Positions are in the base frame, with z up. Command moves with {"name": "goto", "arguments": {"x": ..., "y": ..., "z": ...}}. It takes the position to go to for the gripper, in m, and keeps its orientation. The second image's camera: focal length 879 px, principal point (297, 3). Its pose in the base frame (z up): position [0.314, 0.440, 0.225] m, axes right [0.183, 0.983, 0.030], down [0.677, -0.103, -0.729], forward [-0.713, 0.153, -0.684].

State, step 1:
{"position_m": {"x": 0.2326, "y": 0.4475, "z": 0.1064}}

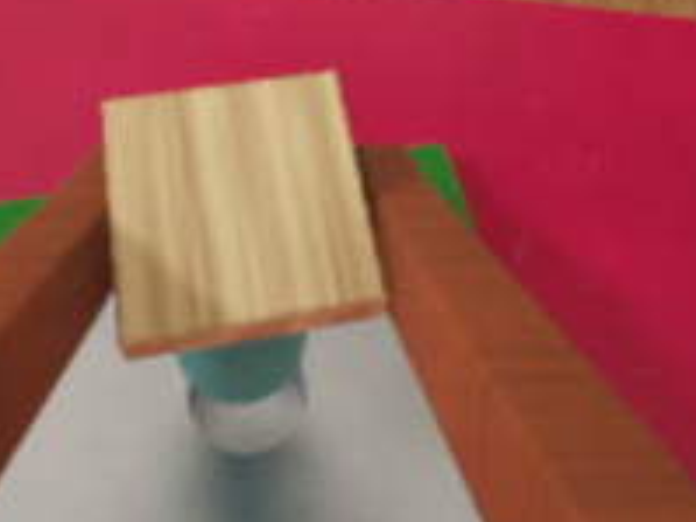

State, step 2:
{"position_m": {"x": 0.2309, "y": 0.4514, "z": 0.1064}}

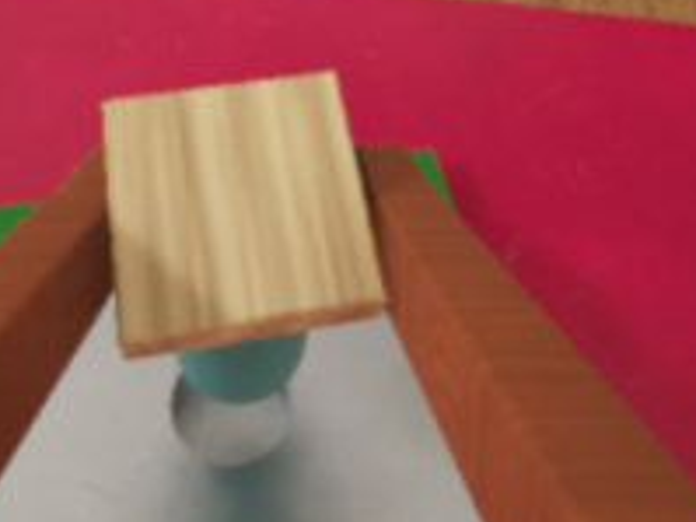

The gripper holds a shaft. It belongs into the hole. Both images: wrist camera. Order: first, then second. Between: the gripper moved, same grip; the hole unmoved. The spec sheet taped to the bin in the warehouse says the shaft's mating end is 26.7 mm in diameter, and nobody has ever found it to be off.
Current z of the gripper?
0.1064
